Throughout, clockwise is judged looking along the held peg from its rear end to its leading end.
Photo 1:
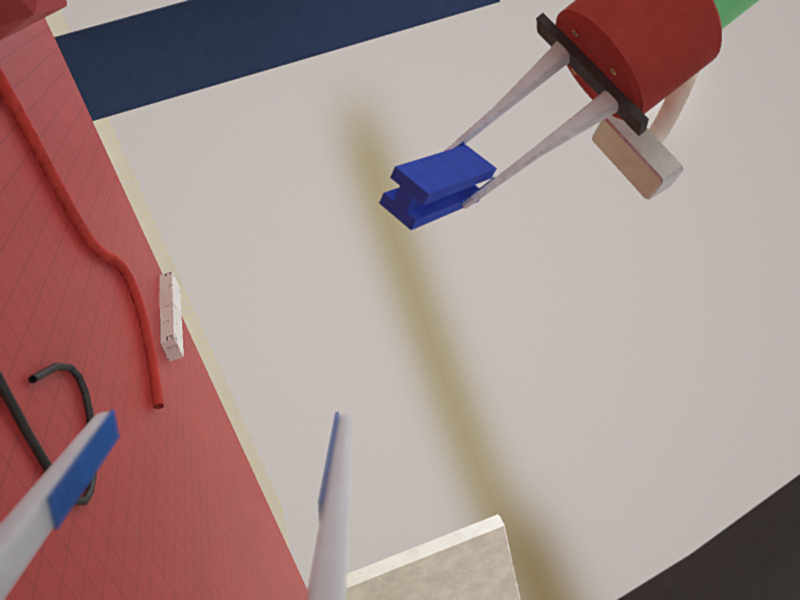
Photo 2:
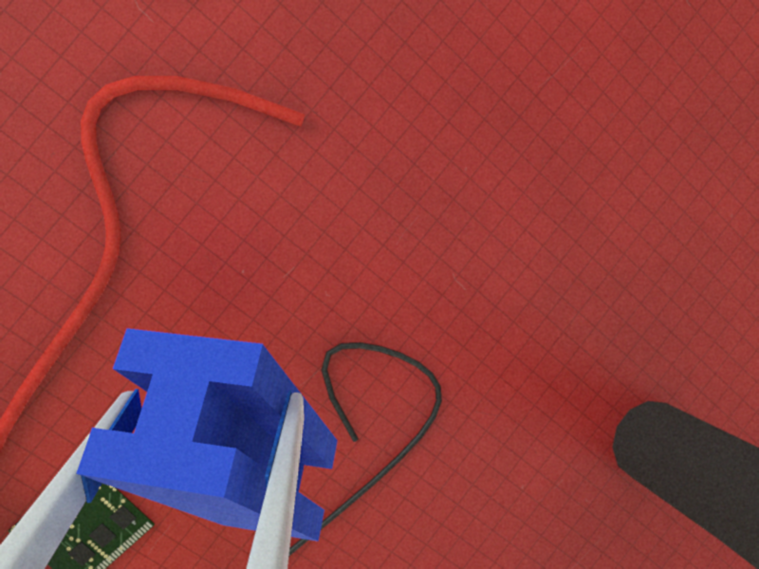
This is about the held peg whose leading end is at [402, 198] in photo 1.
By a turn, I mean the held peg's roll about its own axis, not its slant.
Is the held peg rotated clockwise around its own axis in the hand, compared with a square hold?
yes
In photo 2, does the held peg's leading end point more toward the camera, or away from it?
away
